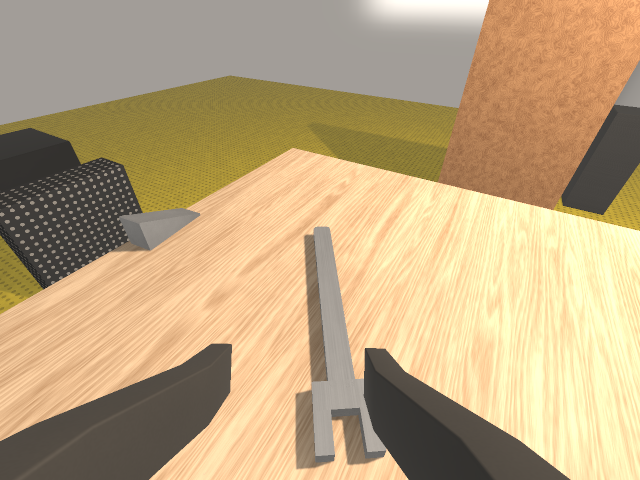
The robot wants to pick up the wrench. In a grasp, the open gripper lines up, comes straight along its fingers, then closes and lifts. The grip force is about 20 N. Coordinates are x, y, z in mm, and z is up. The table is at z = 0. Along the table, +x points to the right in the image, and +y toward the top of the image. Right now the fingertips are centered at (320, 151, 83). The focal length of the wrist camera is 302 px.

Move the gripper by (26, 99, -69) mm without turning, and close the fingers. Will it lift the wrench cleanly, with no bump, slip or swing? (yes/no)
yes

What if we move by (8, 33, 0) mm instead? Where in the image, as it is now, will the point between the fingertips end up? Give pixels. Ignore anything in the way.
(316, 314)

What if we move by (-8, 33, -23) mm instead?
(288, 337)

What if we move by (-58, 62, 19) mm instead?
(203, 252)

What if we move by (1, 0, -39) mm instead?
(301, 407)
